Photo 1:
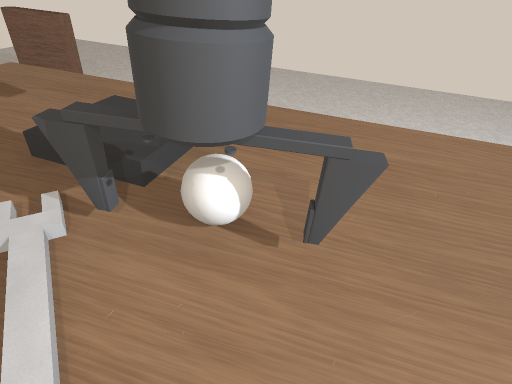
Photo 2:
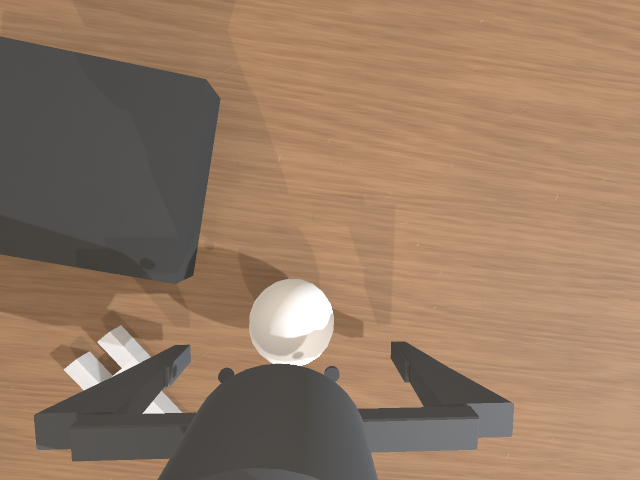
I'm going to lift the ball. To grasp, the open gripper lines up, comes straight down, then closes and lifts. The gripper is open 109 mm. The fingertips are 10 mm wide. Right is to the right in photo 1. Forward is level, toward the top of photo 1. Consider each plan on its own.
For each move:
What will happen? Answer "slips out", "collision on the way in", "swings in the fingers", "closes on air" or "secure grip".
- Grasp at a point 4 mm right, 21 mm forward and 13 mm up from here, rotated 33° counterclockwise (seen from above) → secure grip
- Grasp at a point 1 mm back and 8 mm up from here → slips out
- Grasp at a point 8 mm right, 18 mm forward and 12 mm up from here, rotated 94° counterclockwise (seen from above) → secure grip
